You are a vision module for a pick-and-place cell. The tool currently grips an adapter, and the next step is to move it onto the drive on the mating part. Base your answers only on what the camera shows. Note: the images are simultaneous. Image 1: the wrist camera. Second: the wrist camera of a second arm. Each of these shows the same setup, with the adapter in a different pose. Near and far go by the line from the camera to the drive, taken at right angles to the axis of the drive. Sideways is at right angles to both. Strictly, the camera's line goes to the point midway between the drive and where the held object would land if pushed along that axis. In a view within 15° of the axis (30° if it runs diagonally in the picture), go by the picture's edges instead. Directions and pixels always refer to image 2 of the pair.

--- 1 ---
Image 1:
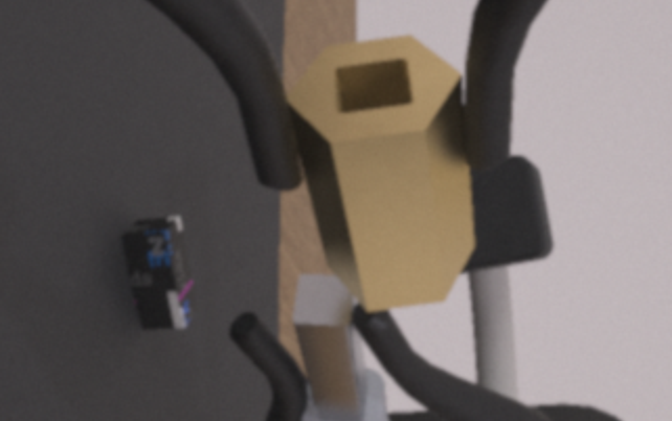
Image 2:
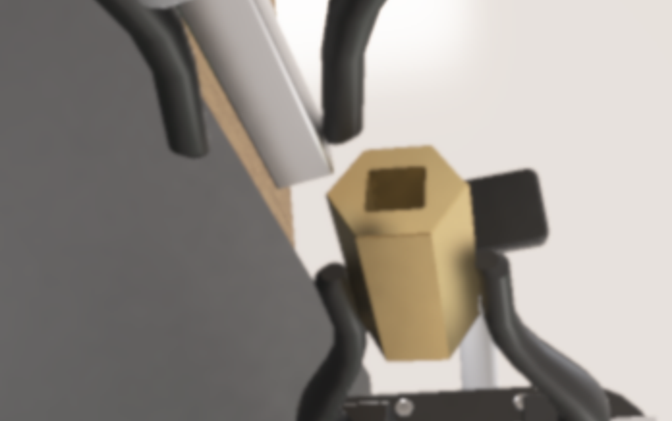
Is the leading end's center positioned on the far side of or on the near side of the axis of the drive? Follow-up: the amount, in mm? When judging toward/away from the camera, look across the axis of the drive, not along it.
5.6 mm to the near side
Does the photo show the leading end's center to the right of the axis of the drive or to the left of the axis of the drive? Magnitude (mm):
11.9 mm right
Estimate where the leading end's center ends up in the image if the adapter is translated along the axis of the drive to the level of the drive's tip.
(383, 154)

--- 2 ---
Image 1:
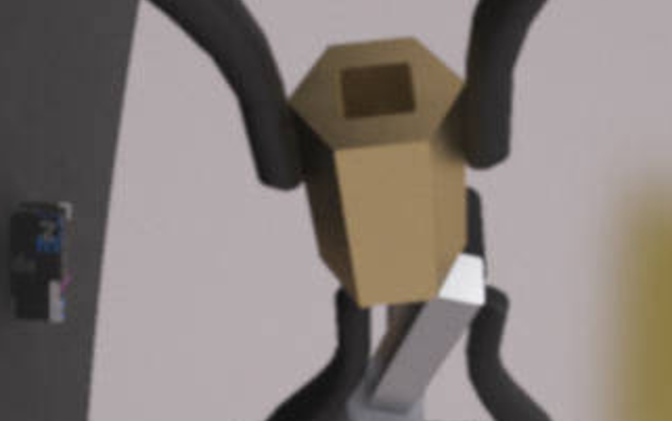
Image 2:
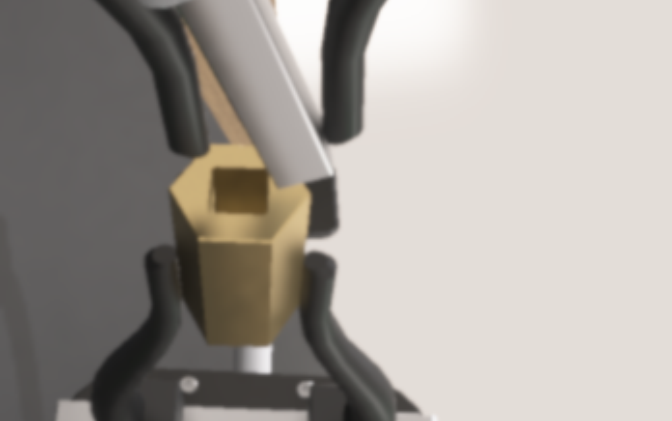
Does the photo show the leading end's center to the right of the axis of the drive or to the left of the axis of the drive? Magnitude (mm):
11.3 mm left
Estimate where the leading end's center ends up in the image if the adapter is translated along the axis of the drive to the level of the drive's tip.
(230, 175)

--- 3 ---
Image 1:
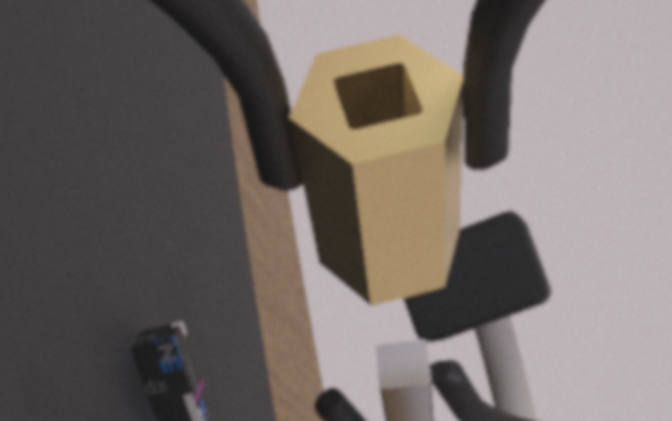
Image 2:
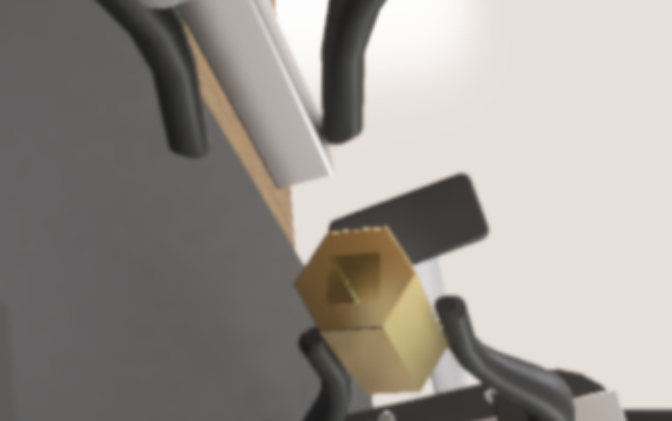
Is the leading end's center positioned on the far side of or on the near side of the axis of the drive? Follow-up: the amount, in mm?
4.7 mm to the near side
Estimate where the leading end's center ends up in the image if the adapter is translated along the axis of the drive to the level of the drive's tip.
(306, 182)

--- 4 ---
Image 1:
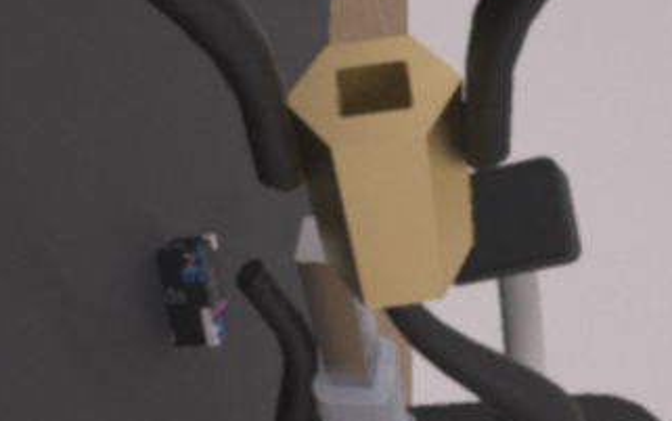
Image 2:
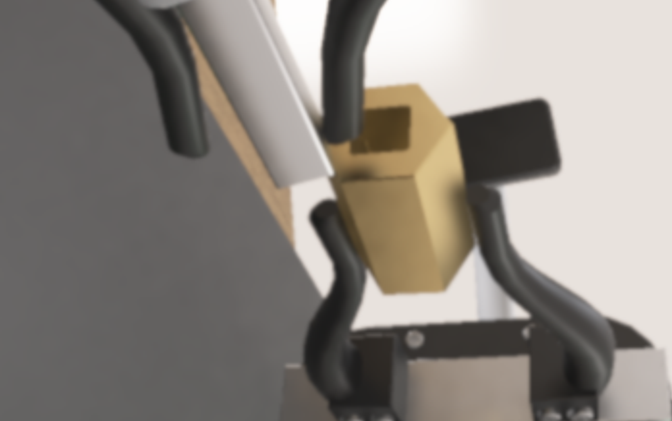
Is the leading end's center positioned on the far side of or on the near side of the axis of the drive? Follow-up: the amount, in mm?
2.2 mm to the far side
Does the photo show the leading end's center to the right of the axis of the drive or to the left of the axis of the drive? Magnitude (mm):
13.3 mm right
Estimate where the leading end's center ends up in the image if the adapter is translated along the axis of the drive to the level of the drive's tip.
(376, 117)

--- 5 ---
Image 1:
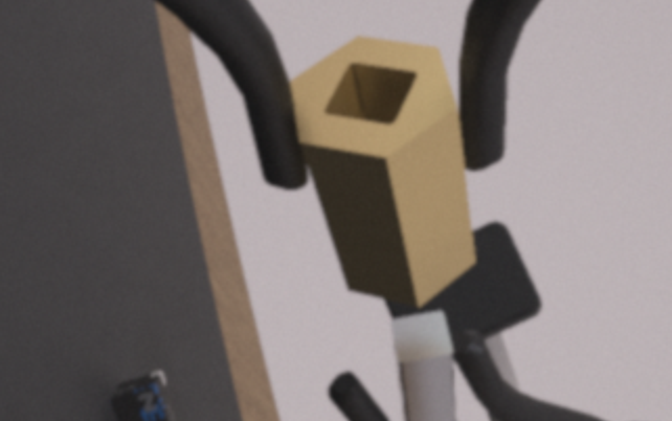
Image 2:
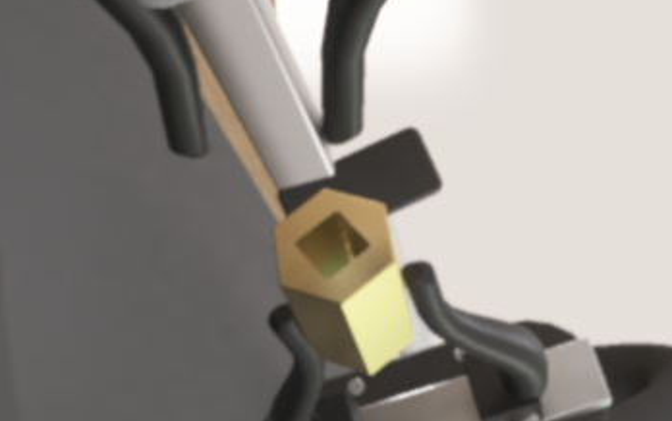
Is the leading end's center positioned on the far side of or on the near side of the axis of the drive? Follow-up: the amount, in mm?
3.2 mm to the near side
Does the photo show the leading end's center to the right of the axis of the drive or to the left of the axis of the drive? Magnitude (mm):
1.8 mm left
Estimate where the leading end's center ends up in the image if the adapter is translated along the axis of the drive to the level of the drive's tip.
(298, 177)
